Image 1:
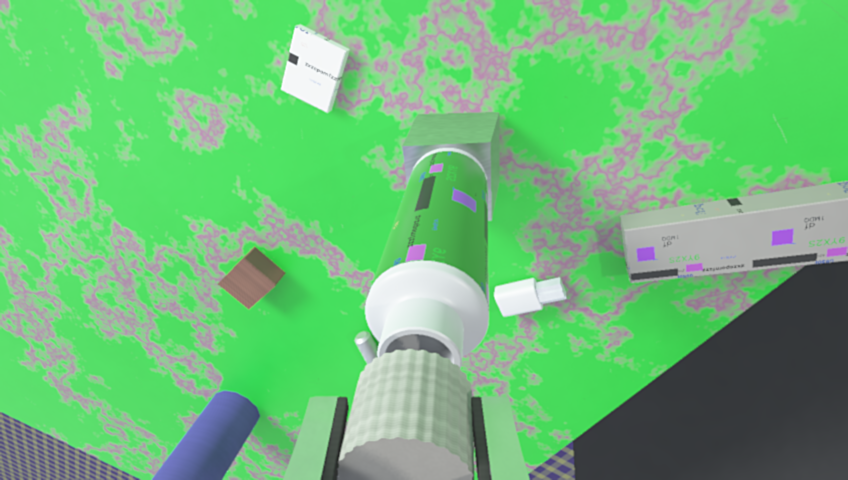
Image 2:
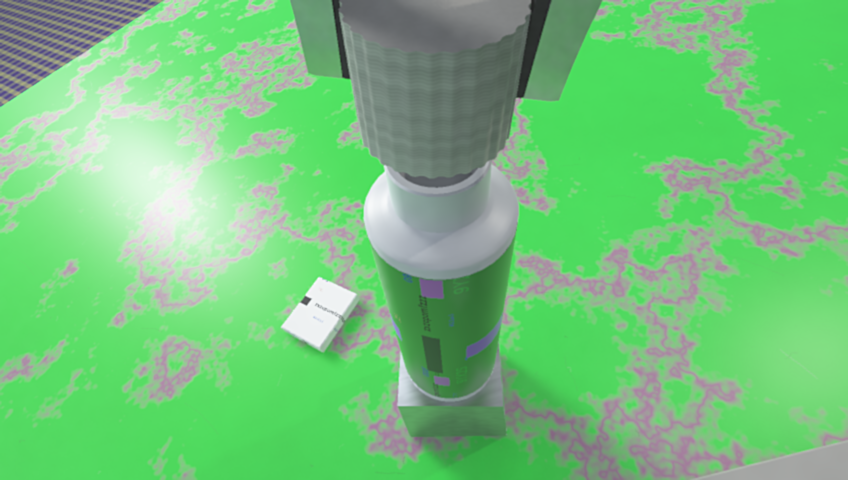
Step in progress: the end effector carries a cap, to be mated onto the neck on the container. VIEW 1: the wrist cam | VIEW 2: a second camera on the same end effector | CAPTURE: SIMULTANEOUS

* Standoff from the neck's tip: 8.6 mm
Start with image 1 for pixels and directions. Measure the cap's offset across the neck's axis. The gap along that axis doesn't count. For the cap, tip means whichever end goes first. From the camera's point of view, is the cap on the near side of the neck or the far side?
The far side.
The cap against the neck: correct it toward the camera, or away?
toward the camera
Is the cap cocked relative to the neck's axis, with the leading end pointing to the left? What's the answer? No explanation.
Yes
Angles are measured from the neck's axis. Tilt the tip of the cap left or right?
Right
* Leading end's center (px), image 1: (414, 391)
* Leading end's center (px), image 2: (434, 124)
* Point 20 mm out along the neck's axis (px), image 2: (431, 63)
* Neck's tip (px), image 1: (419, 360)
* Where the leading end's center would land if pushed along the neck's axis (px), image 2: (436, 158)
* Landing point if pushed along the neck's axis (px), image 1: (419, 363)
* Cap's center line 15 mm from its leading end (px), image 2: (434, 46)
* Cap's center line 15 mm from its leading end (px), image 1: (408, 449)
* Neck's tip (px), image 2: (437, 154)
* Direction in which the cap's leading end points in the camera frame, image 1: [0.07, -0.50, 0.86]
